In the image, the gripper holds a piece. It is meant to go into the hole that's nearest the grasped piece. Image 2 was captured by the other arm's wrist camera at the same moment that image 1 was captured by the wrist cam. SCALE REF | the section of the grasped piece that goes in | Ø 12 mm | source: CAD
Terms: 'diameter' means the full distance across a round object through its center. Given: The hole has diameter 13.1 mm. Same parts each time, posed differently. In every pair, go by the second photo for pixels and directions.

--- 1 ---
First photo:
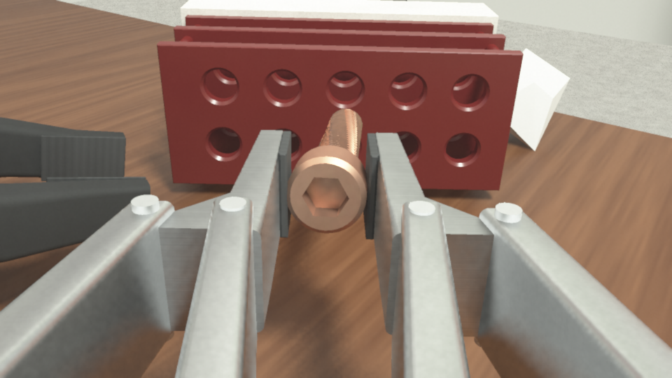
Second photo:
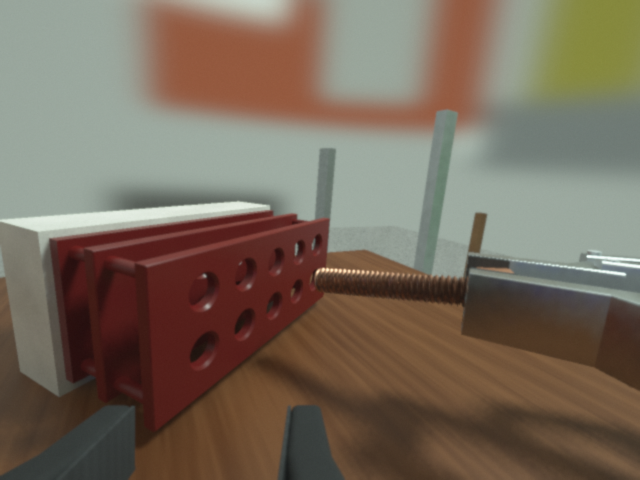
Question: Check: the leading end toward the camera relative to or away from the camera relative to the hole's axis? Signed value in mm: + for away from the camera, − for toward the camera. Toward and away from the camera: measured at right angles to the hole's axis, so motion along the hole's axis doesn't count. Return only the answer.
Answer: 2
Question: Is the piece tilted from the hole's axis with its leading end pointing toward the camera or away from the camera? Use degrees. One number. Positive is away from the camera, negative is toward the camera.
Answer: 8
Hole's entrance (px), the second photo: [276, 261]
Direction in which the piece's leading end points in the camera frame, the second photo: [-0.87, 0.00, 0.50]
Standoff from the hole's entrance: 25 mm

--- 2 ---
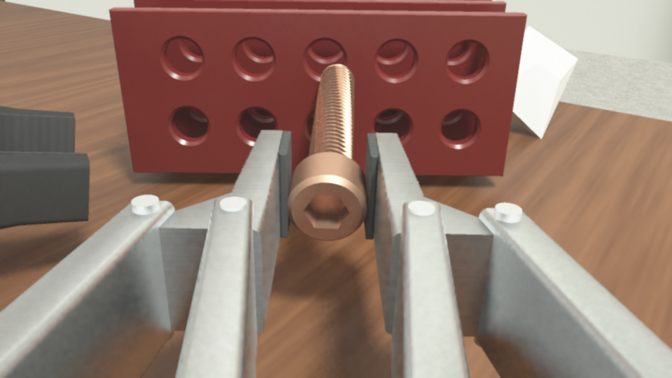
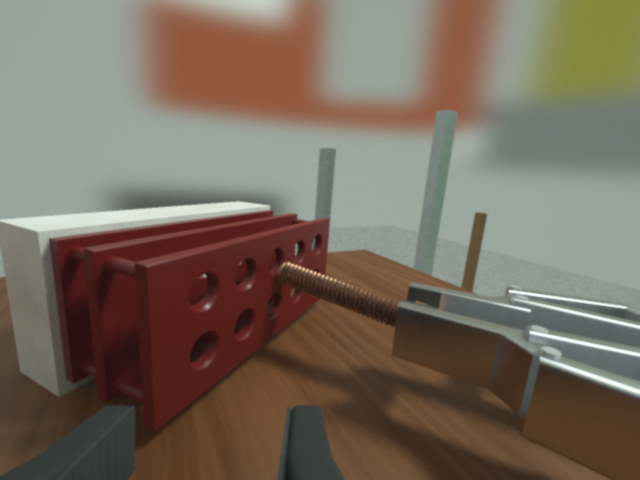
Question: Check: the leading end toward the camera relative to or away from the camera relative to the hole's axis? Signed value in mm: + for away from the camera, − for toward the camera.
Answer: 6
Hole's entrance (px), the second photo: [276, 261]
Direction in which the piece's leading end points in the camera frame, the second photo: [-0.87, -0.28, 0.40]
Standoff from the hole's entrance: 2 mm

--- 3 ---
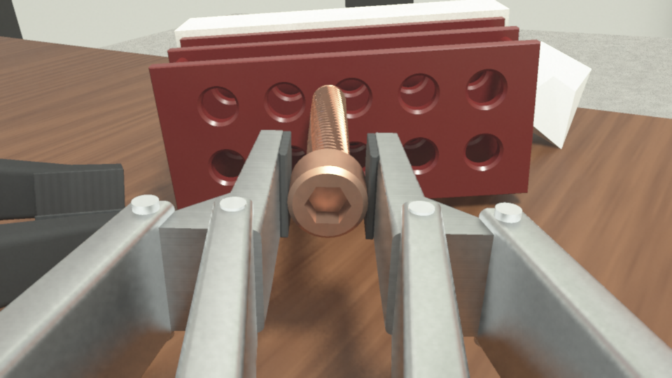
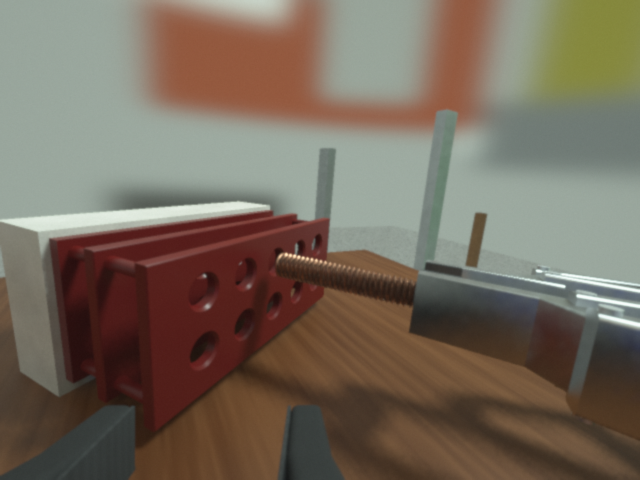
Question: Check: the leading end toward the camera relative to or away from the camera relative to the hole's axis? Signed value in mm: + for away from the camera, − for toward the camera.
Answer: -8
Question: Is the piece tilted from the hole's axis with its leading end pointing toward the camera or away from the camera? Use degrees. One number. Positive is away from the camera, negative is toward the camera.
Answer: 0
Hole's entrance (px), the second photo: [276, 261]
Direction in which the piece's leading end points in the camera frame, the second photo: [-0.90, -0.16, 0.40]
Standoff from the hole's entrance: 8 mm

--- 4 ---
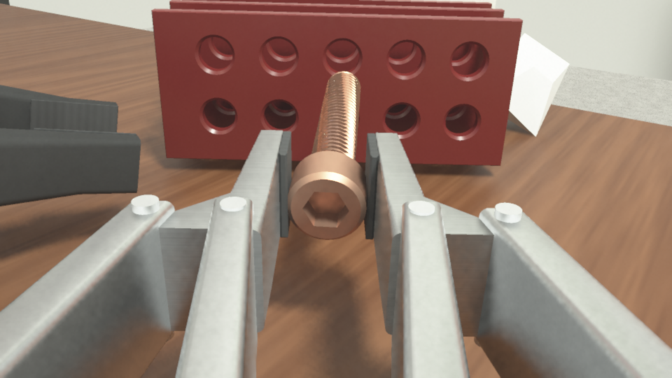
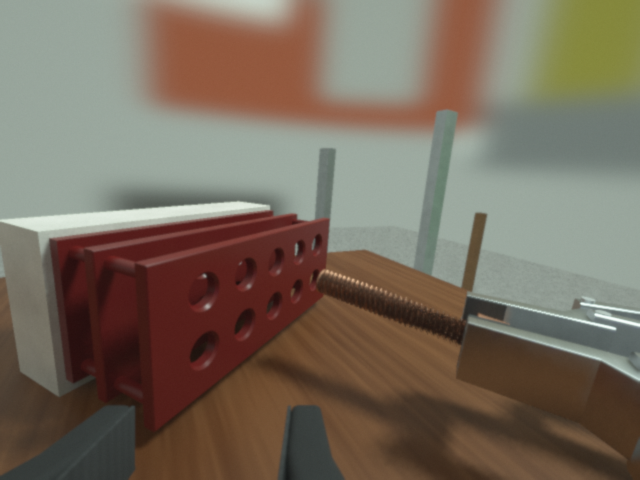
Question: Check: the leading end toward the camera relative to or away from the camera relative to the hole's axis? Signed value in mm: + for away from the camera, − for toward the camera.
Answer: 2
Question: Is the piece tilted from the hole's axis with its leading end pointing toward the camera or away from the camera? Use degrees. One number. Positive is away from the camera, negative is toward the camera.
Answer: 1
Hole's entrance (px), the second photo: [276, 261]
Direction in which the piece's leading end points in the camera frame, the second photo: [-0.86, -0.26, 0.43]
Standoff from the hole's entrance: 26 mm
